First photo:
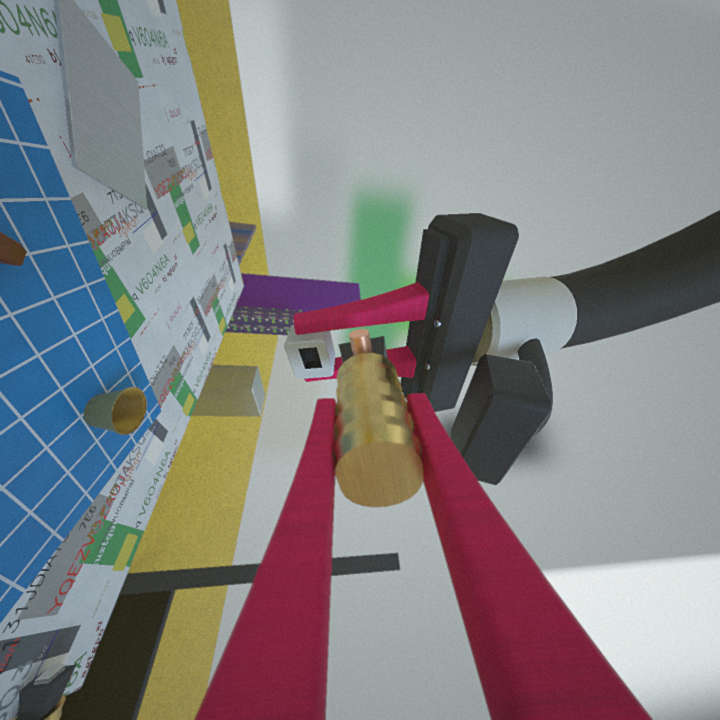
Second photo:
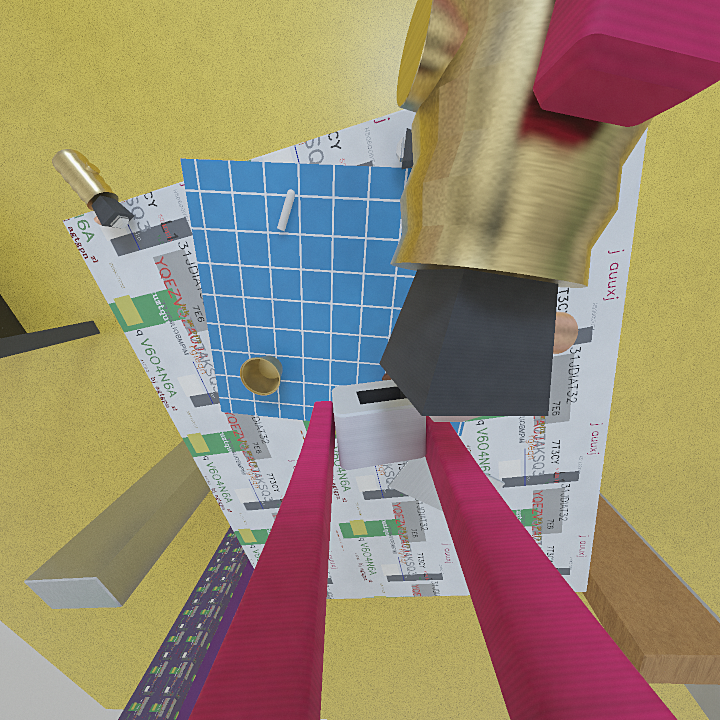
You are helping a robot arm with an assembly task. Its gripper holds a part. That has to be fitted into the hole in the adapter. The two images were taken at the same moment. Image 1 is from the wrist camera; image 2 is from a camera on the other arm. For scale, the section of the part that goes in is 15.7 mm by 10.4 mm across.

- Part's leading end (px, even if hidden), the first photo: (364, 354)
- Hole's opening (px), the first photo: (310, 358)
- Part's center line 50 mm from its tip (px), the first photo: (372, 418)
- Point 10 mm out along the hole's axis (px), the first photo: (308, 370)
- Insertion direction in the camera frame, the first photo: [0.00, -0.66, 0.75]
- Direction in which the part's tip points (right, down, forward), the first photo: [-0.05, -0.50, 0.87]
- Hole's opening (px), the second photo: (381, 394)
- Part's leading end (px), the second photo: (443, 416)
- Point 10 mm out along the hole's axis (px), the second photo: (379, 366)
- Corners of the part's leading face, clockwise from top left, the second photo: (424, 410), (451, 411), (462, 421), (434, 422)
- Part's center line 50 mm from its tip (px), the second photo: (517, 128)
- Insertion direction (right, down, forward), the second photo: [0.08, 0.96, 0.27]
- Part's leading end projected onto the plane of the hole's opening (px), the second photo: (442, 447)
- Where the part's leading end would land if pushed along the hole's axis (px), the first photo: (364, 345)
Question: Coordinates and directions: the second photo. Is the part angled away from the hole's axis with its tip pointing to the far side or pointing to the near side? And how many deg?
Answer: 0°
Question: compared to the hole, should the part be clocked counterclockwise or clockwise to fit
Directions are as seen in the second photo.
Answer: clockwise
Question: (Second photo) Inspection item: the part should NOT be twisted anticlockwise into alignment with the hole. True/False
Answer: True
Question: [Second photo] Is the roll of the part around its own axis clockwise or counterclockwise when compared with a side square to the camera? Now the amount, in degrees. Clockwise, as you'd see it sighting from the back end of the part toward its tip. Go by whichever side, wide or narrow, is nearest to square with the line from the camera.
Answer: Counterclockwise, 36°
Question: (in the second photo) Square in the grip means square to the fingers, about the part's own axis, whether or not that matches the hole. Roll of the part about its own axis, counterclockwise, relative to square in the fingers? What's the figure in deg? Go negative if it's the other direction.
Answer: 9
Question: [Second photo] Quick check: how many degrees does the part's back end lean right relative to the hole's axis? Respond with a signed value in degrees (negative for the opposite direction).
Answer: 12
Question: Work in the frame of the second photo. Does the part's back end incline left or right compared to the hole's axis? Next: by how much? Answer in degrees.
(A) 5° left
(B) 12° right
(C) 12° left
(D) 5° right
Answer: B
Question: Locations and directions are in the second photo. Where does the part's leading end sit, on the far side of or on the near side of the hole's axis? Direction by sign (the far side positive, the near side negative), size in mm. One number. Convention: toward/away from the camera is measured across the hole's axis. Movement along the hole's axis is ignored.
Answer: -29
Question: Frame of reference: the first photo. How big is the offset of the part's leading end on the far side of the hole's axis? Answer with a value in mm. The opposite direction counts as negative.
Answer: -14
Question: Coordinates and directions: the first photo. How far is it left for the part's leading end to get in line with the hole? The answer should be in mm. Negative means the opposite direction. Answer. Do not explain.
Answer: 30
